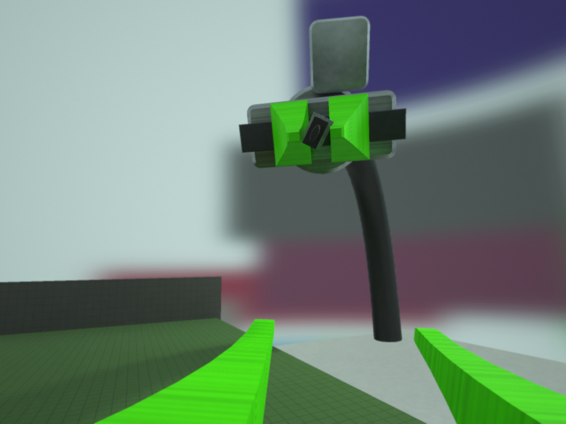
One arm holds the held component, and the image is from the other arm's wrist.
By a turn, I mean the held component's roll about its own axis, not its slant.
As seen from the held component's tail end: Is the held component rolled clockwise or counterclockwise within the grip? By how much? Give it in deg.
counterclockwise, 30 degrees
